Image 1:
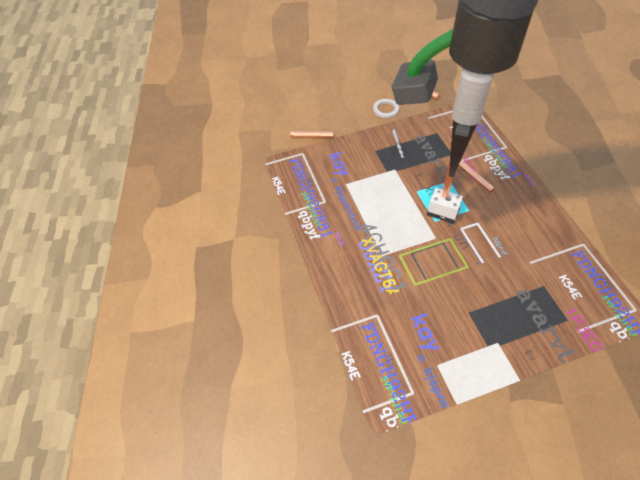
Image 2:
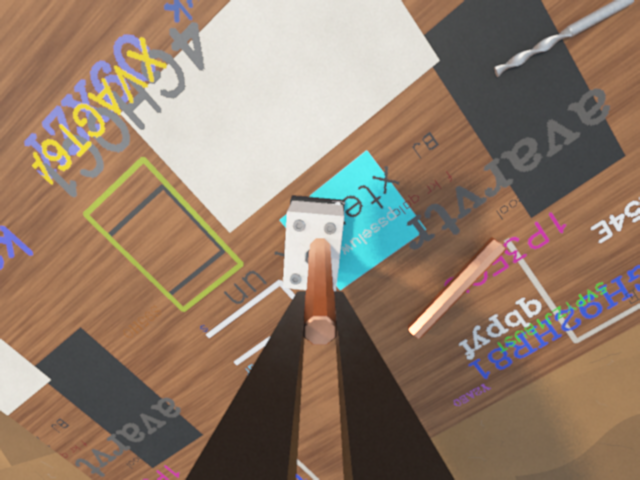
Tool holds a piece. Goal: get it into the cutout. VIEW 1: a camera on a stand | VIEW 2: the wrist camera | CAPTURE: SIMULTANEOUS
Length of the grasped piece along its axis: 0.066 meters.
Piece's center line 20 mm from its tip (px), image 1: (447, 185)
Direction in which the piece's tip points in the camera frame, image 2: [0.00, -0.33, 0.95]
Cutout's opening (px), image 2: (315, 258)
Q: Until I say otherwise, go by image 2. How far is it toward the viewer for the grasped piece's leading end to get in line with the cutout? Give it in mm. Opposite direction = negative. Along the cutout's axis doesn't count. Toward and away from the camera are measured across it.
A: -5.4
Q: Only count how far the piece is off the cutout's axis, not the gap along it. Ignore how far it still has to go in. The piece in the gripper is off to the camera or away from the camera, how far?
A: To the camera, 5.4 mm.
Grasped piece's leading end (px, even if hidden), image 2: (319, 247)
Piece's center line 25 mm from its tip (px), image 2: (319, 270)
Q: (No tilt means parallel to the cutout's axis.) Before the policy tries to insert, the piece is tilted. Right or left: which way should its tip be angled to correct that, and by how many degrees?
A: Right, 2 degrees
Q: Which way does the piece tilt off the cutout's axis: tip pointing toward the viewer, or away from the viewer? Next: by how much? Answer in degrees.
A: 0°
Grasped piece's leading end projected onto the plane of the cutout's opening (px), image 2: (320, 247)
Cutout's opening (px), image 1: (448, 198)
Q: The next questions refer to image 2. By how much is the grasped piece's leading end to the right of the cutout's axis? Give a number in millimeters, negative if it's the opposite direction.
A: +1.5
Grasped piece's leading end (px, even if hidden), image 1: (444, 195)
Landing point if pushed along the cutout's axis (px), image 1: (444, 196)
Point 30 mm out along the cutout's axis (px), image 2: (311, 288)
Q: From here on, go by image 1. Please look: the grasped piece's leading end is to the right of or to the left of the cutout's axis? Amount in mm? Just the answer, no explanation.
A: 5.2 mm left
